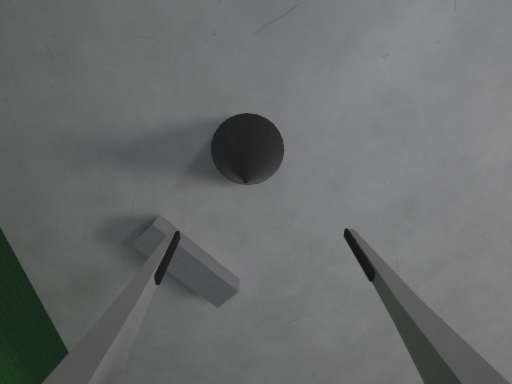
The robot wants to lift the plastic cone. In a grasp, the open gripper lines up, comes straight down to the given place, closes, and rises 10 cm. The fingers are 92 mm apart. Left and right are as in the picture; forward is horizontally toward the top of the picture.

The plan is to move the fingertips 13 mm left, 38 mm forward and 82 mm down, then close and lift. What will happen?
The fingers miss it, and close on air.
